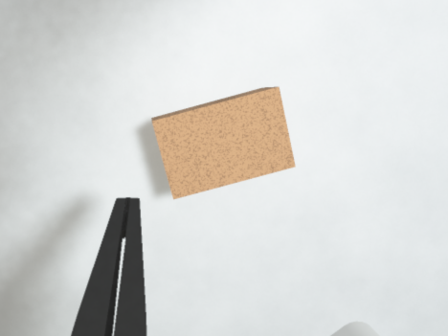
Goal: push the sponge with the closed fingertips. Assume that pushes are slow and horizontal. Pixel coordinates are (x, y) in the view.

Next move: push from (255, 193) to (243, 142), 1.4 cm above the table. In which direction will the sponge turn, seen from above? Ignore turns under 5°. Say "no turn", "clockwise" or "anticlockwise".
anticlockwise
